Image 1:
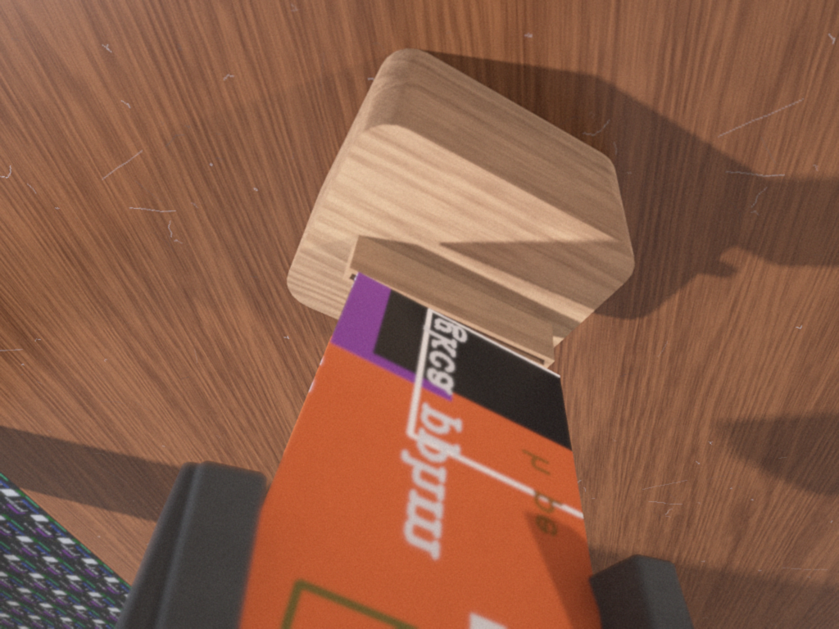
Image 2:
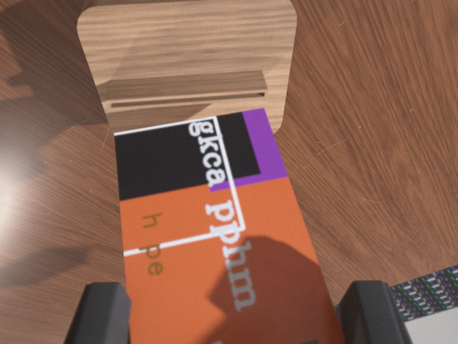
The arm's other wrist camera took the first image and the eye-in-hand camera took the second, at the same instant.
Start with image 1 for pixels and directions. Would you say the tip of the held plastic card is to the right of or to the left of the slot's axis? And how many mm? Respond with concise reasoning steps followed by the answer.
Leading end at (461, 326), slot at (452, 321)
Gap along the axis ≈ 5.4 mm
Pushed straight in, it lands at (462, 309)
Its miss has a component of 8.6 px to the right
Scale that way ≈ 4.14 px/mm
Offset = 8.6 / 4.14 = 2.1 mm
So: right, 2.1 mm
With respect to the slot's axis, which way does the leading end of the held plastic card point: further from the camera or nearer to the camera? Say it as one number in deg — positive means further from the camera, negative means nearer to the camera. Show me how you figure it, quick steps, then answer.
Leading end at (461, 326)
50 mm back along its center line: (449, 485)
If it were straight, that would be at (445, 529)
The difference has a component of 35.5 px nearer to the camera
At about 2.84 px/mm, that's 35.5 / 2.84 = 12.5 mm
Its rear end leans asin(12.5 / 50) = 14° that way, so its leading end points further from the camera
So: 14
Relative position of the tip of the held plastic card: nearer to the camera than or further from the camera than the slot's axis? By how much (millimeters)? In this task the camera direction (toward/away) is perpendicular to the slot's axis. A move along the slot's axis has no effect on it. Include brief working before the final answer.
Image 1: leading end at (461, 326), slot at (452, 321)
Image 2: leading end at (191, 120), slot at (188, 99)
Let g be the gap along the axis, d the offset away from image 1's camera, and s the offset to the right in image 1
s ≈ 2.1 mm
In image 1 it looks 0.8 mm out along the axis: 0.72 g + 0.7 d - 0.01 s = 0.8
In image 2 it looks 7.1 mm out along the axis: 0.59 g - 0.7 d + 0.39 s = 7.1
Solving: g = 5.4 mm, d = -4.4 mm
So: nearer, 4.4 mm
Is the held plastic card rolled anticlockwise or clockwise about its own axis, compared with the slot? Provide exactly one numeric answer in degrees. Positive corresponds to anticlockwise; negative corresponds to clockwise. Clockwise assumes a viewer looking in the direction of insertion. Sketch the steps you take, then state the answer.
Across its leading end, its midline runs from (363, 275) to (553, 373)
Matched to the slot, that would run from (364, 274) to (552, 374)
So it's rolled about 1° anticlockwise
So: 1
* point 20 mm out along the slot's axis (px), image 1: (446, 386)
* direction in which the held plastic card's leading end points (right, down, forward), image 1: [0.10, -0.51, 0.86]
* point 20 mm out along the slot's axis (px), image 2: (191, 138)
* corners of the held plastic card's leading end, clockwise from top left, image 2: (117, 132), (260, 107), (260, 109), (118, 133)
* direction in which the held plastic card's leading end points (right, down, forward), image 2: [-0.22, -0.86, 0.46]
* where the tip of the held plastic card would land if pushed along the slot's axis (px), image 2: (190, 110)
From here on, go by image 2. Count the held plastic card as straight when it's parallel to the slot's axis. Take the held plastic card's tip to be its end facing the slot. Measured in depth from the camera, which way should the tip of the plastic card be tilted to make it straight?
Away from the camera
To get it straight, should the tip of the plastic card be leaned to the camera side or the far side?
Lean it 13° to the far side.
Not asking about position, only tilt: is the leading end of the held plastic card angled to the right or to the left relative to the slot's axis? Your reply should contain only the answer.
left
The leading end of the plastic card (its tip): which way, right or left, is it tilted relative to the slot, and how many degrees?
Left, 7°
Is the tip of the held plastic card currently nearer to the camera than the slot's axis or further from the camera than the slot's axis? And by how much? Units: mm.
further, 4.9 mm
